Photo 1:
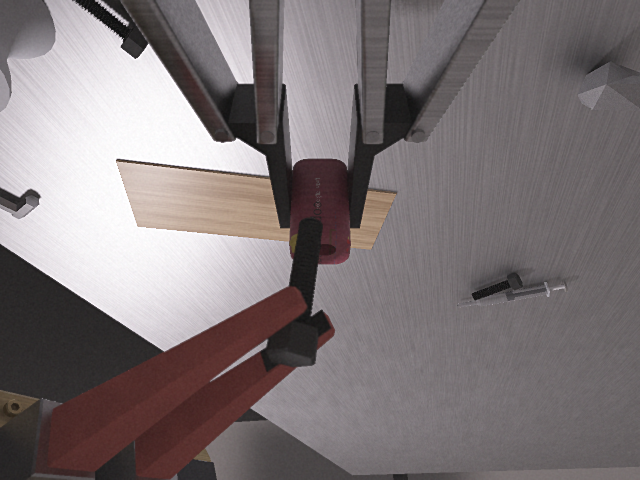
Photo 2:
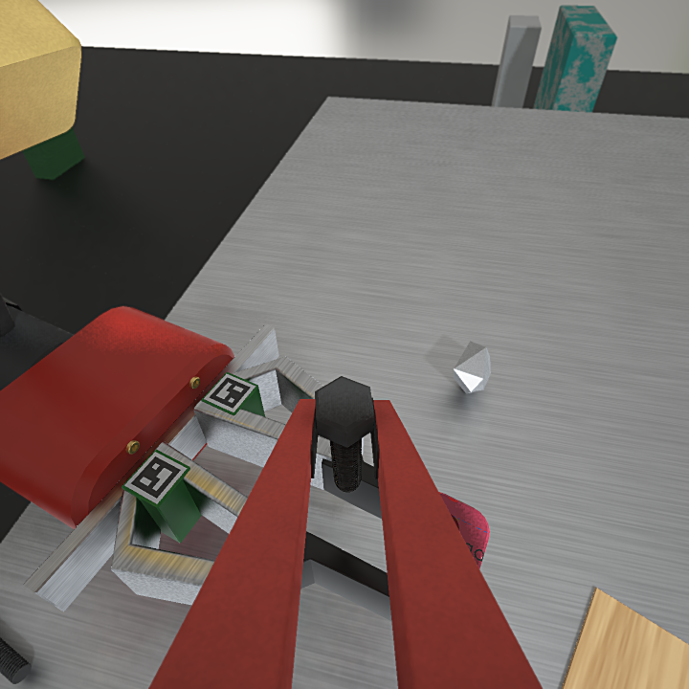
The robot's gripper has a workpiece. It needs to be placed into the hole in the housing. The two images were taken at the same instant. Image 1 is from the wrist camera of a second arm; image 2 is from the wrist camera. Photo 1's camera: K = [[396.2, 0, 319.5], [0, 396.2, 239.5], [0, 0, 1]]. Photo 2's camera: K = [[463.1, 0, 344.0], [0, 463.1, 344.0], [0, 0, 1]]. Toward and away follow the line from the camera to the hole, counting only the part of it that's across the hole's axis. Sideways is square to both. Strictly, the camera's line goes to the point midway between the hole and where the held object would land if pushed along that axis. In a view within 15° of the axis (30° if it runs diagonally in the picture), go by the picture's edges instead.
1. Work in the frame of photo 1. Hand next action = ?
Swing the workpiece's tail end 6° to the right, pivoting on its tip. Move the workpiece 0.5 cm to the right and 3.0 cm further from the camera. Then push it straight in.
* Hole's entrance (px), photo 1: [324, 249]
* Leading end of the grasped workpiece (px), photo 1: [311, 224]
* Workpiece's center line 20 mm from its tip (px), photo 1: [303, 278]
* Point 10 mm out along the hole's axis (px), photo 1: [325, 272]
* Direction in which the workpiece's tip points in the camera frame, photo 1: [0.11, -0.82, 0.56]
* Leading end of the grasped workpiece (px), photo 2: [347, 479]
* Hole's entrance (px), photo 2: [443, 525]
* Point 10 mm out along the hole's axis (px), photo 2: [451, 511]
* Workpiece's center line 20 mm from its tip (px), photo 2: [346, 449]
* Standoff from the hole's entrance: 0.9 cm
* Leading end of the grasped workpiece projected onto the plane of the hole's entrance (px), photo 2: [346, 492]
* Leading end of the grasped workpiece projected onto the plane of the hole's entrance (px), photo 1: [311, 203]
